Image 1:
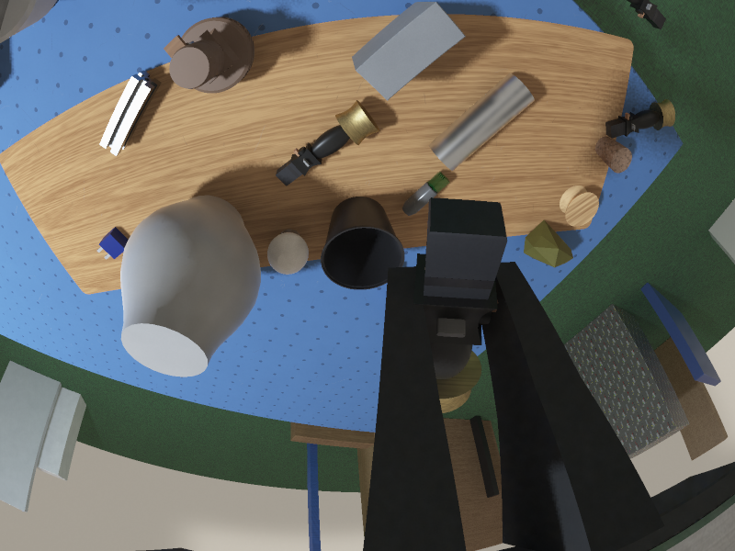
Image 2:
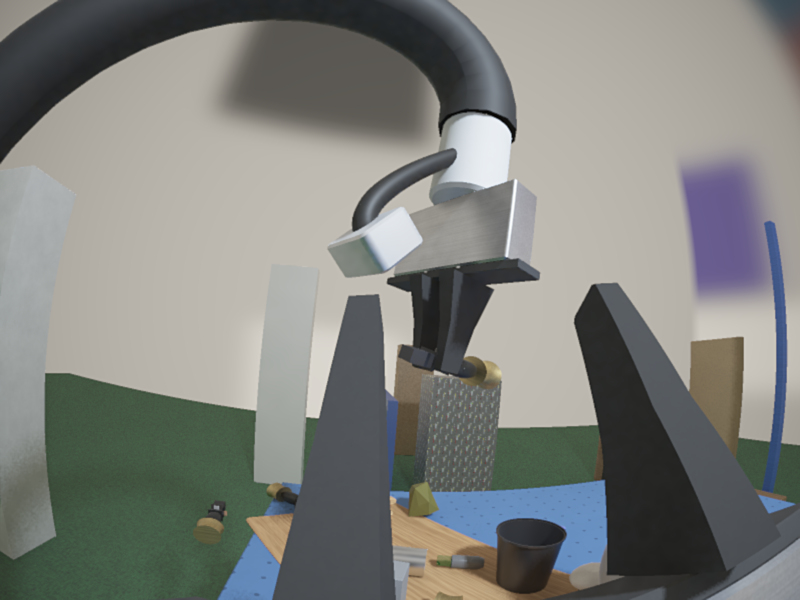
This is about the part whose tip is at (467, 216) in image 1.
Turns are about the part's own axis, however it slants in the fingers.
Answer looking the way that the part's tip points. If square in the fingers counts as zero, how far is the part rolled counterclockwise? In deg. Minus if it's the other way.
+11
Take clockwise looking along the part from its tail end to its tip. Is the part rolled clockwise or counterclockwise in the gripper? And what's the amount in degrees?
11° counterclockwise
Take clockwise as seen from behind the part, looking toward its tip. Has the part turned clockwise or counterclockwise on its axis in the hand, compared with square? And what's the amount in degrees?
11° counterclockwise
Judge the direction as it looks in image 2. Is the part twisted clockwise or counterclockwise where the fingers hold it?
Clockwise
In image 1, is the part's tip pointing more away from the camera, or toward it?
Toward
